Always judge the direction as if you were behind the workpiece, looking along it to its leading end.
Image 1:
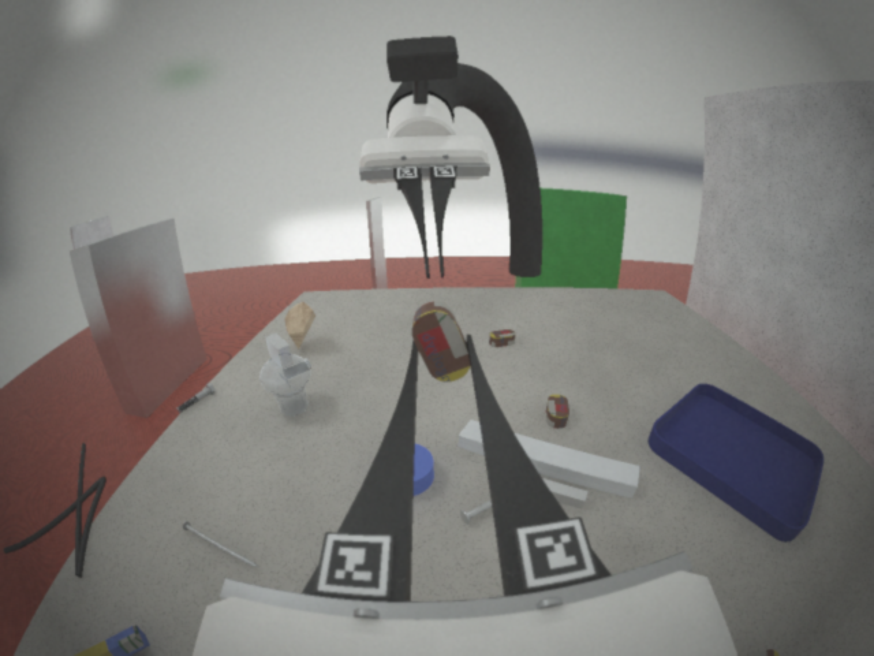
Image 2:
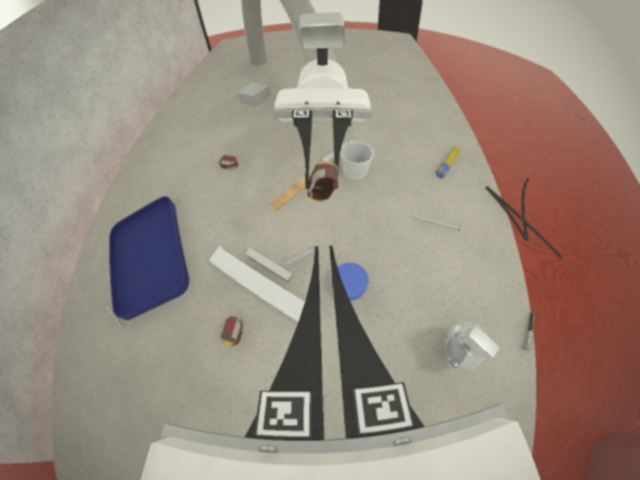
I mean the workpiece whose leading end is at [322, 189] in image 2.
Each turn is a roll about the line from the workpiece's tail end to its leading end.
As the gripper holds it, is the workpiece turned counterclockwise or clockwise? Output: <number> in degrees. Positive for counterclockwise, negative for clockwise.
+19

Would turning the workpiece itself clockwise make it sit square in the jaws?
yes
